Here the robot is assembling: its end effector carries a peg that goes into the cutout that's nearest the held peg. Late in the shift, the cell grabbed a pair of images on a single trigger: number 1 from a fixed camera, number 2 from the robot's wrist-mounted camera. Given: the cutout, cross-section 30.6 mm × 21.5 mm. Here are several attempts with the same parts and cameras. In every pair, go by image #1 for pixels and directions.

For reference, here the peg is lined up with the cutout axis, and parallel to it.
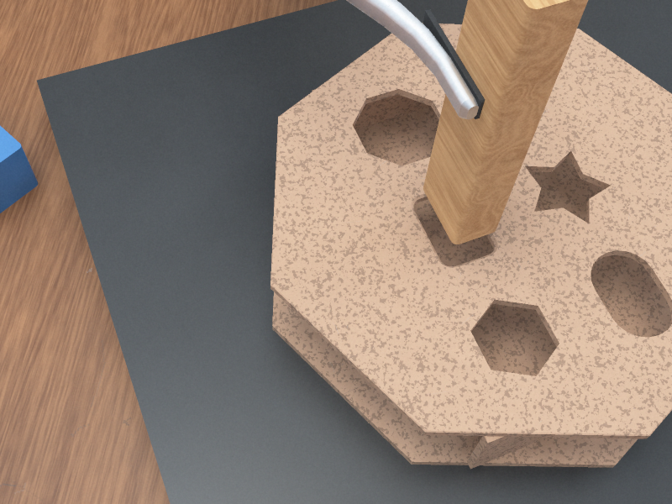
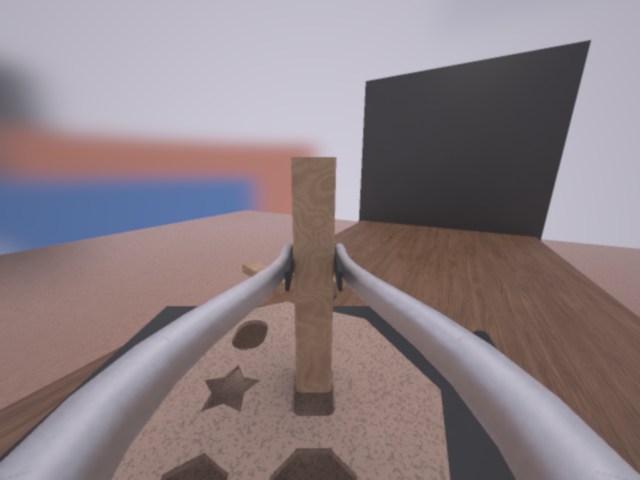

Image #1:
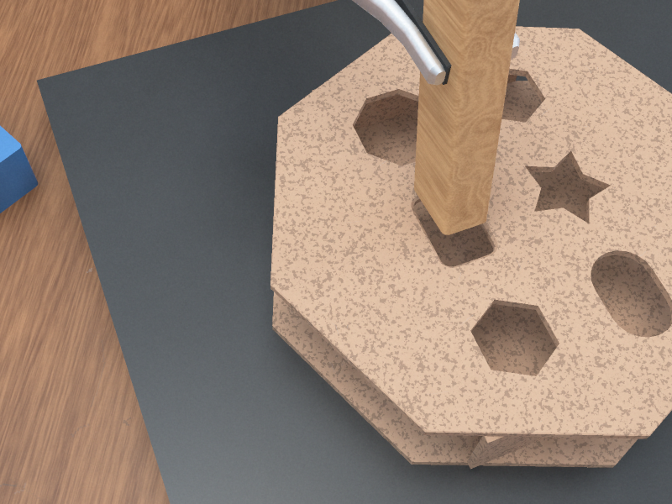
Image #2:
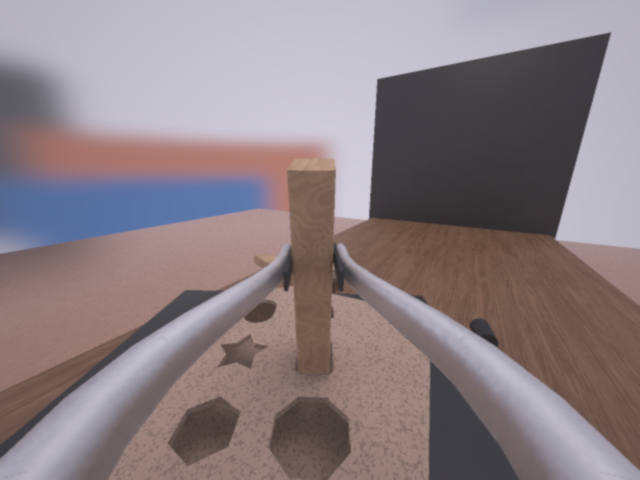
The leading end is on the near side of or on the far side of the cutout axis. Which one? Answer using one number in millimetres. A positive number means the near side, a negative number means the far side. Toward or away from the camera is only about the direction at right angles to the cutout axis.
-4.7

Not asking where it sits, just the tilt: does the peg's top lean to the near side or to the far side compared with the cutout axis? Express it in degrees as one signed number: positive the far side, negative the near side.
9

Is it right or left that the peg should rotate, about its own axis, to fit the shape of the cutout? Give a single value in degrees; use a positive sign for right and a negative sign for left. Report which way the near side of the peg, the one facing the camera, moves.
0

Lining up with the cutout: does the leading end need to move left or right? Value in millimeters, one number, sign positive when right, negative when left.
3.8
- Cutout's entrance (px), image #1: (454, 224)
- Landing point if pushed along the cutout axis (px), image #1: (447, 211)
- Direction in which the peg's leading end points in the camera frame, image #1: [0.03, 0.63, 0.77]

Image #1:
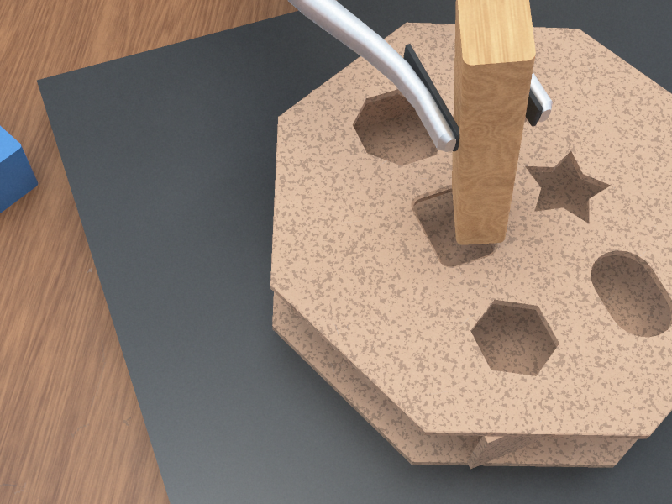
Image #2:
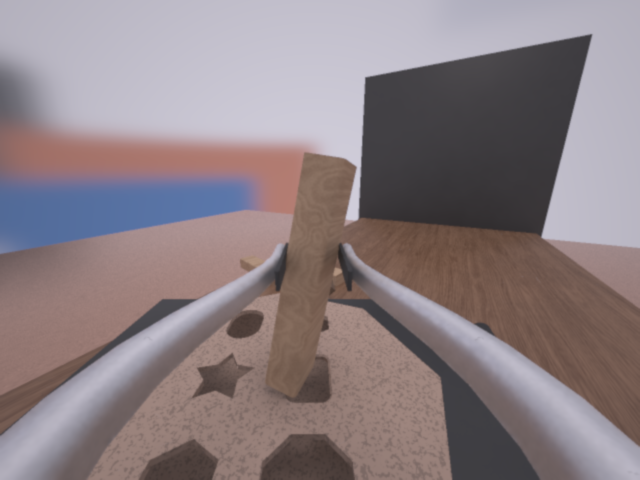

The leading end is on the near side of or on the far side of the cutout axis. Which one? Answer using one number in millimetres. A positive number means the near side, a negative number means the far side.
-7.5

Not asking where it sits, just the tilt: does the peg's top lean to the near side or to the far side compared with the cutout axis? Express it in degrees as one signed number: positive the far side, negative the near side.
-9

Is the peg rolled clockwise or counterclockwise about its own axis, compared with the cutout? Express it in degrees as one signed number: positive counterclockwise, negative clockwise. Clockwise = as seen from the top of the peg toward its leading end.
-21

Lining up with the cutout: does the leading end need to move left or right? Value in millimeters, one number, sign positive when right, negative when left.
-6.7
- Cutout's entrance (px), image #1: (454, 224)
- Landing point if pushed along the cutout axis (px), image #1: (476, 214)
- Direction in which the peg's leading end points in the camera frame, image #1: [0.11, 0.38, 0.92]
